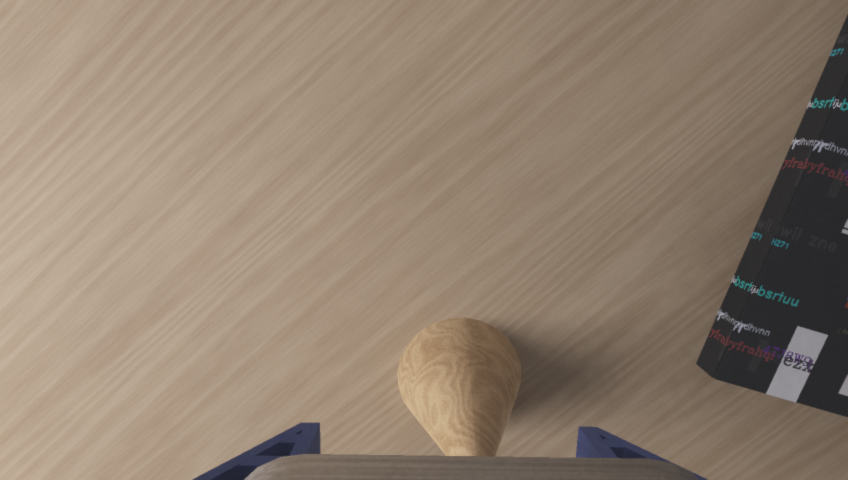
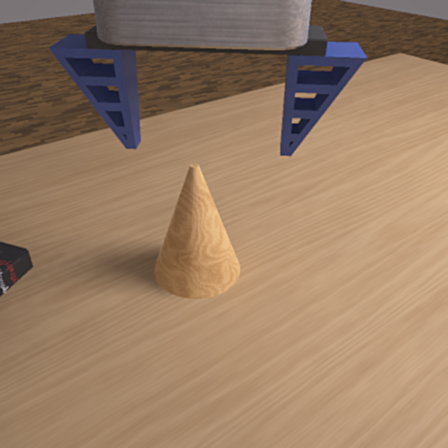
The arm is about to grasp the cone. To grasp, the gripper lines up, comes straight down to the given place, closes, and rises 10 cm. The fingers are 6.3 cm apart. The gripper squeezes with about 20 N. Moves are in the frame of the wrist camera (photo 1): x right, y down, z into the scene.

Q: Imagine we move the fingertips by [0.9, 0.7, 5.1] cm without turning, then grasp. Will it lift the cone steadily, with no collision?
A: No.

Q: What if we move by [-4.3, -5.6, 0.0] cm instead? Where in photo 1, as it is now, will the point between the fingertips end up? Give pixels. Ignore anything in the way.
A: [272, 211]

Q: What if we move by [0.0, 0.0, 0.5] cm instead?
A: [448, 434]
